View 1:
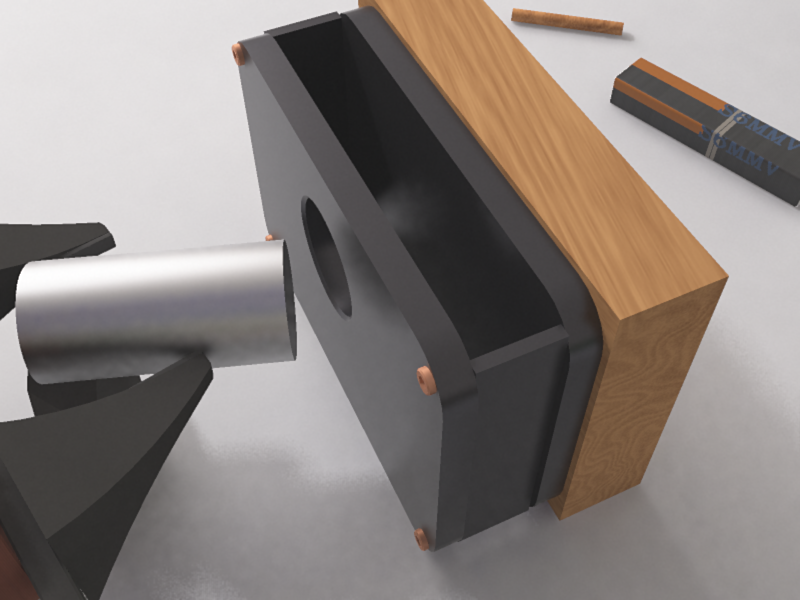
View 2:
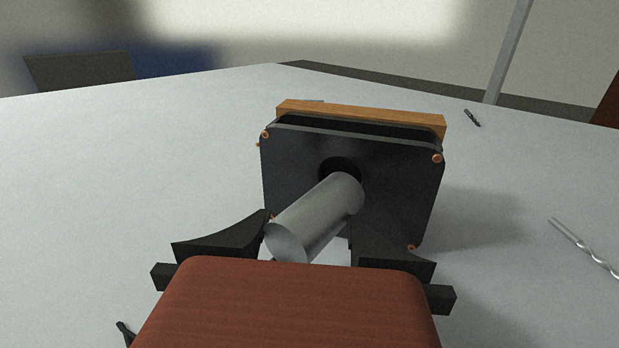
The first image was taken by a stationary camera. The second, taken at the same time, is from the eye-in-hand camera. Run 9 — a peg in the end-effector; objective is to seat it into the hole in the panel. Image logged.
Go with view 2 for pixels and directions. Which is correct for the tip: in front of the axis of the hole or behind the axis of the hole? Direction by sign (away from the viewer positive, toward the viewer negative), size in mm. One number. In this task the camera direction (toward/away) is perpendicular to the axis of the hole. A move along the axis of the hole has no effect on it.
1.4

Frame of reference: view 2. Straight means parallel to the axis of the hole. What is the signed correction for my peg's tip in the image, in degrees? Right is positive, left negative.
-19°

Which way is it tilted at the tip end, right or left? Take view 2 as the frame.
right

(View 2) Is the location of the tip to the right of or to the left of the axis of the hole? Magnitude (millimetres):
Right, 6.1 mm

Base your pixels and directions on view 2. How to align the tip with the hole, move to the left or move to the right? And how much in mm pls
Left, 6.1 mm

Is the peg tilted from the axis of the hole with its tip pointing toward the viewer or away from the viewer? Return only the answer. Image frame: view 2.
Toward

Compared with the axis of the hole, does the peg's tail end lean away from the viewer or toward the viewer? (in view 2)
Away
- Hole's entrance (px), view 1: [325, 259]
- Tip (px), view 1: [290, 300]
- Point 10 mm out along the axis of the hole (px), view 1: [284, 273]
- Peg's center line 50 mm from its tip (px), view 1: [66, 320]
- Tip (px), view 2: [344, 192]
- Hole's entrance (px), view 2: [339, 177]
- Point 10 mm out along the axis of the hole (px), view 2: [335, 185]
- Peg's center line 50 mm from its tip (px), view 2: [292, 240]
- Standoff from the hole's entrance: 11.2 mm
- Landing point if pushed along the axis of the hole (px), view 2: [347, 182]
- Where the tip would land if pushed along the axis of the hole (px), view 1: [335, 283]
